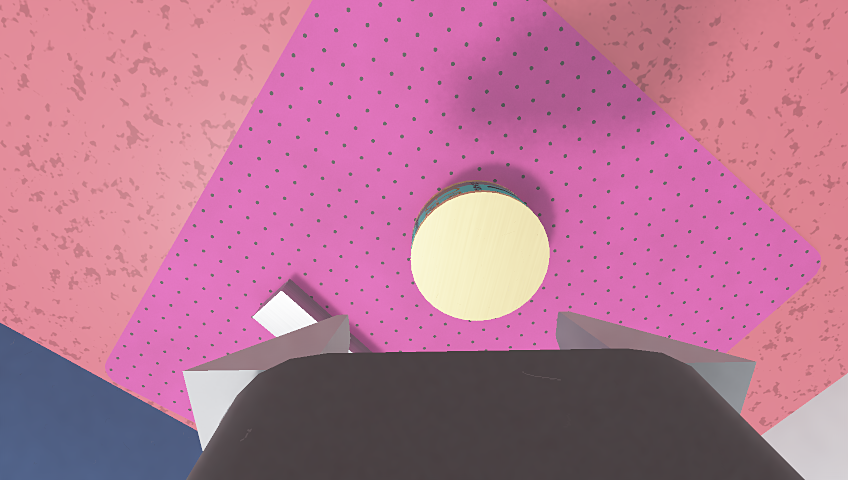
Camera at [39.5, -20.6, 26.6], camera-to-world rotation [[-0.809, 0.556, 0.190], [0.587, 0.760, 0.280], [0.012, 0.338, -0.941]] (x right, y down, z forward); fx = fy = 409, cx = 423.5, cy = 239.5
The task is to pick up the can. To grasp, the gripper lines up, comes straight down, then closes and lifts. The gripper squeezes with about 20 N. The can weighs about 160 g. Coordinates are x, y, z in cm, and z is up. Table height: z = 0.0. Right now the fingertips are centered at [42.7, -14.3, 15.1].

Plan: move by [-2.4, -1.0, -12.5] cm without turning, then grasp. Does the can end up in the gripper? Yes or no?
No

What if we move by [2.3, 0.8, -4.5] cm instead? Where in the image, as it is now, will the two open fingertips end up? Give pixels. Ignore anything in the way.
[337, 312] and [489, 310]

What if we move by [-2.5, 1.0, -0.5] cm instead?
[431, 301] and [633, 298]

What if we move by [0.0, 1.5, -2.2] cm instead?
[383, 323] and [558, 321]

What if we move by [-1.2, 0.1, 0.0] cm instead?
[381, 310] and [591, 307]

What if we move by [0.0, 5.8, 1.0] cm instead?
[454, 461] and [650, 457]

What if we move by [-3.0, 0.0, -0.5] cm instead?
[425, 269] and [633, 266]

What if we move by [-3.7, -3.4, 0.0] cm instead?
[372, 173] and [609, 170]

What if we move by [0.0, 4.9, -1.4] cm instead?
[436, 397] and [608, 394]
